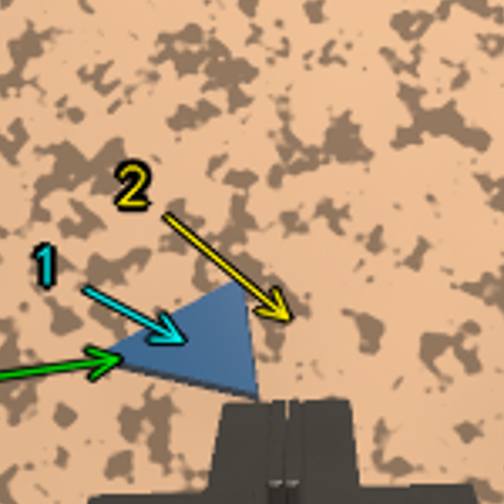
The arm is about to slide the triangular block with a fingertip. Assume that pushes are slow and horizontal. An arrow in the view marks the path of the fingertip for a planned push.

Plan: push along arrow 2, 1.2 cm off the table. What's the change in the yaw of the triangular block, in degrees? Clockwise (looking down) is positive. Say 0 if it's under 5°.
57
